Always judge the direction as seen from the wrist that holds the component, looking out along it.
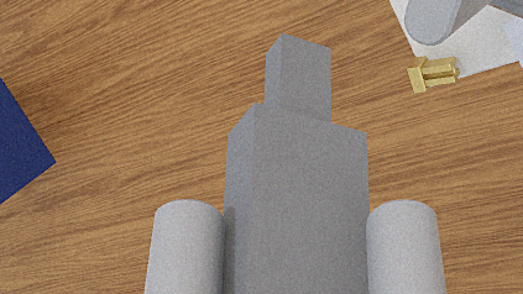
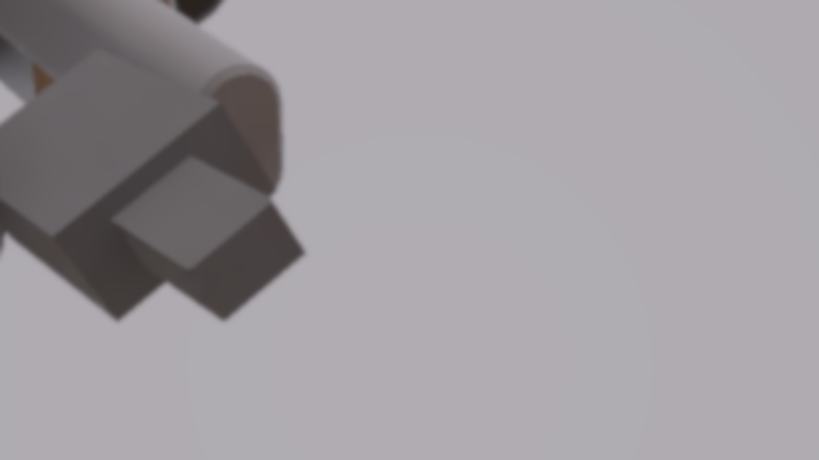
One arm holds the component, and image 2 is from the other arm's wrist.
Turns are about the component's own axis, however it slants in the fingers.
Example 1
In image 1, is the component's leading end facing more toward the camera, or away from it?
Away
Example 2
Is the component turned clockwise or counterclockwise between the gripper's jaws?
Clockwise
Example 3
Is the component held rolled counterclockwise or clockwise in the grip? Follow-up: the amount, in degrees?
27° clockwise
